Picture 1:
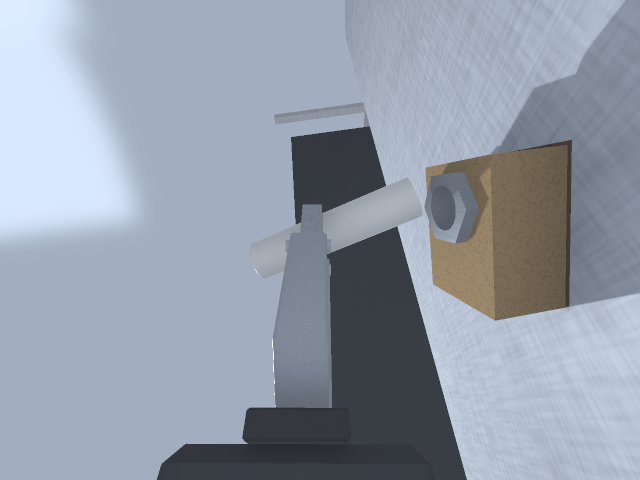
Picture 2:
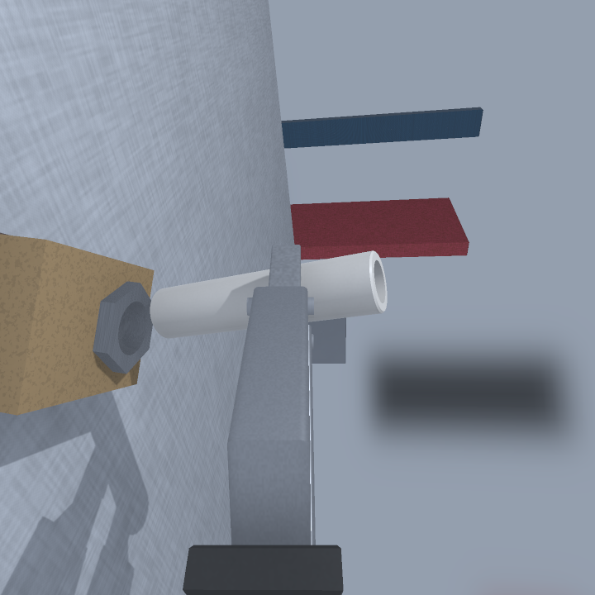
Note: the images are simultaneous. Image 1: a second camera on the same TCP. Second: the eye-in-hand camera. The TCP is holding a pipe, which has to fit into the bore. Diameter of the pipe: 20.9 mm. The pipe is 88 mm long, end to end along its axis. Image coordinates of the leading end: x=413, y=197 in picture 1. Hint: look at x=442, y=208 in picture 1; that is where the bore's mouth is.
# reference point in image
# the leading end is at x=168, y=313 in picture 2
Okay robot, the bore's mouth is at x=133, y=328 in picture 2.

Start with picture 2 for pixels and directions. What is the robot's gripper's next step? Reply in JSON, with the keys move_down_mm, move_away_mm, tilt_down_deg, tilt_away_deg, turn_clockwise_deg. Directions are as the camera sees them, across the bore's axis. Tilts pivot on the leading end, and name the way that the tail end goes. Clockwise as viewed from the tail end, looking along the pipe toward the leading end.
{"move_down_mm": 7.9, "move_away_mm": -6.3, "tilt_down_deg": 12, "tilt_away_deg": 17, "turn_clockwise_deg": 0}

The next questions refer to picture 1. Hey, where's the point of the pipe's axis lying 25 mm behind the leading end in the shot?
x=366, y=216

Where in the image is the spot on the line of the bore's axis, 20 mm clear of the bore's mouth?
x=402, y=213

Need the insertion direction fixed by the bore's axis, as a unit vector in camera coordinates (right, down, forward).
[0.98, -0.14, 0.10]

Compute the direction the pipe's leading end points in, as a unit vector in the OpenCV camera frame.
[0.91, -0.37, -0.18]

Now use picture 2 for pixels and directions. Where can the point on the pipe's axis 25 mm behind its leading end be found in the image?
x=219, y=305

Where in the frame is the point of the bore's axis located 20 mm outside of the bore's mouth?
x=181, y=335

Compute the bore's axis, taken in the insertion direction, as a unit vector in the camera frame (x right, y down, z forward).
[-0.98, -0.12, 0.14]

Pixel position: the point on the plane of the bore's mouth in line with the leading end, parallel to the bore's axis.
x=144, y=309

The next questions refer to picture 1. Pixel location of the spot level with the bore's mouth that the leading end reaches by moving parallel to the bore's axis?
x=433, y=194
